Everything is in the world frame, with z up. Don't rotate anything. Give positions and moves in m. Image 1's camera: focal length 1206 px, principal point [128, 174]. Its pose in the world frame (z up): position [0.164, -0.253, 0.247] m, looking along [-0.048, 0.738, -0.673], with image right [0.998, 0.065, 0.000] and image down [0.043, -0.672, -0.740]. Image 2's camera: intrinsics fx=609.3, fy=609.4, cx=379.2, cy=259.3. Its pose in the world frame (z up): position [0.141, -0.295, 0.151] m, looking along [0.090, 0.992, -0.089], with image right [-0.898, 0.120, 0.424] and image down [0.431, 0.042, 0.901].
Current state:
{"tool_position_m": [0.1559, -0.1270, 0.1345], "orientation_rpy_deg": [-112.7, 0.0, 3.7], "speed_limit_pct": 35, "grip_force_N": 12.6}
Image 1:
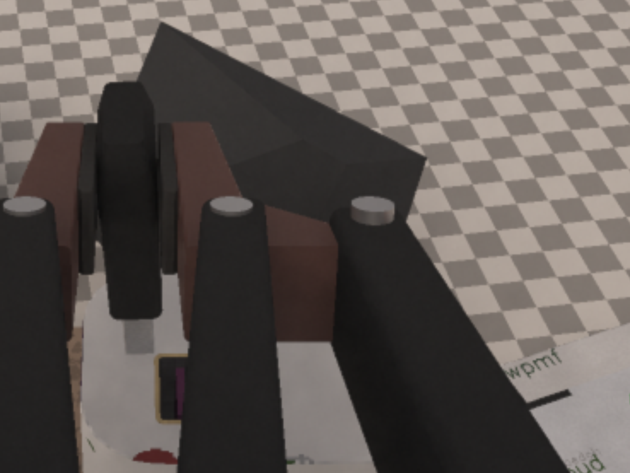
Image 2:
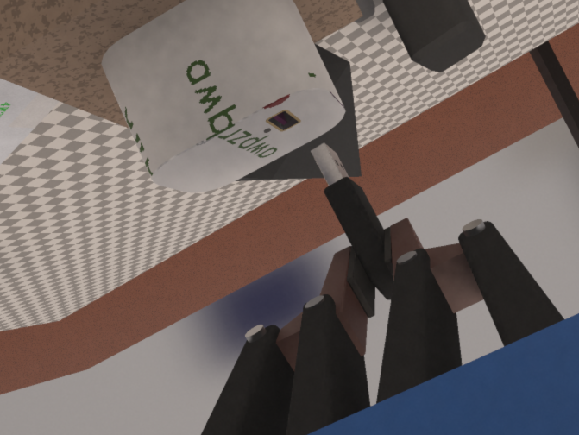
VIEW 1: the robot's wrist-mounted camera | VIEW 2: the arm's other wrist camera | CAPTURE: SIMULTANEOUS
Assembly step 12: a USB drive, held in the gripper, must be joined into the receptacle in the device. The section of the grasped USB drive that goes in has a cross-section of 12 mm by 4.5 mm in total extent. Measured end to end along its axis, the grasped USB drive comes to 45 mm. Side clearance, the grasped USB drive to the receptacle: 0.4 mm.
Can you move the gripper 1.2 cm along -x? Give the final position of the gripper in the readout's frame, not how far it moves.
[0.1439, -0.1270, 0.1345]
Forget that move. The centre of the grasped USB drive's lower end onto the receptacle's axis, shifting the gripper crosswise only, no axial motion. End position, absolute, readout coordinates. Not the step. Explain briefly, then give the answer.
Now at [0.1559, -0.1270, 0.1345]
Move by [0.0061, -0.0030, 0.0000]
x: 0.1559 + 0.0061 = 0.1620
y: -0.1270 - 0.0030 = -0.1300
z: 0.1345 + 0.0000 = 0.1345
So: [0.1620, -0.1300, 0.1345]
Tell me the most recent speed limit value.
35%
